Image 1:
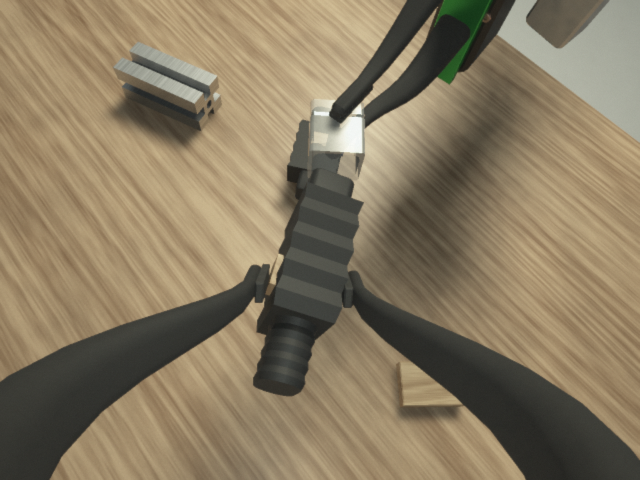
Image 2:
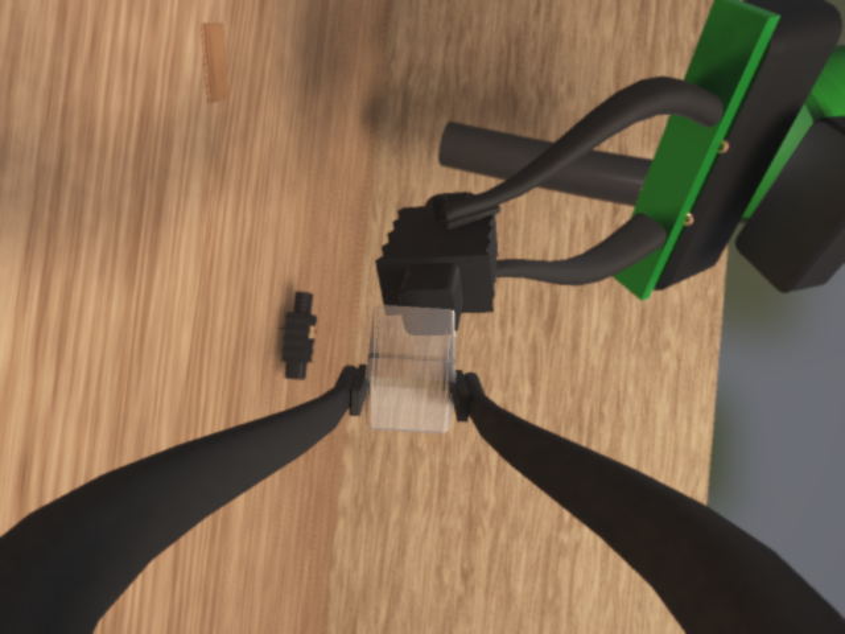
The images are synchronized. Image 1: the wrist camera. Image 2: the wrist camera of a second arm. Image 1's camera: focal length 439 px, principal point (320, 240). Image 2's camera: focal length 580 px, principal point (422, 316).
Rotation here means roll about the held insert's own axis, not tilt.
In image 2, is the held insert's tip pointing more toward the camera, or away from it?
Toward
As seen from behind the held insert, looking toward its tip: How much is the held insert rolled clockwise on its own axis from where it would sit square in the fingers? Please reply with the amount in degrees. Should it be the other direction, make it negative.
13
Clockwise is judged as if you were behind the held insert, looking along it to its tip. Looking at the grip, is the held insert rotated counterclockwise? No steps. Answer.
No
